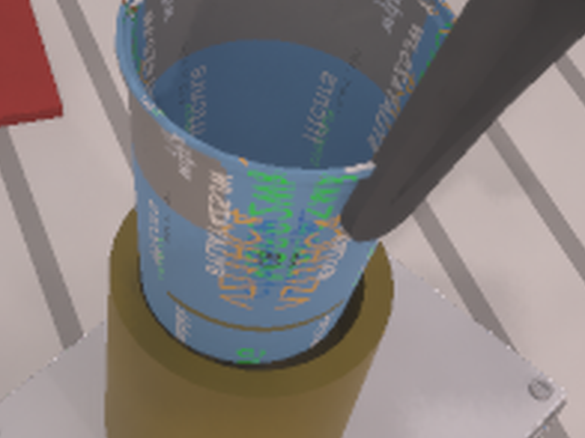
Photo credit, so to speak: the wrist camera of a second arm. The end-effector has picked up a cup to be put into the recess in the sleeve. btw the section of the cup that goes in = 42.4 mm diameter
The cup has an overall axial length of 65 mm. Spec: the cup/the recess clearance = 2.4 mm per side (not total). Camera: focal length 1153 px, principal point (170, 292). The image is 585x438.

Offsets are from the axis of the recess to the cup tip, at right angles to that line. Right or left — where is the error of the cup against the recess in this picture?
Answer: Left
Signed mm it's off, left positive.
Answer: 1.4 mm
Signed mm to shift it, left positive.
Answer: -1.4 mm
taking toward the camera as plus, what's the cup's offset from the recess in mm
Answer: +1.7 mm
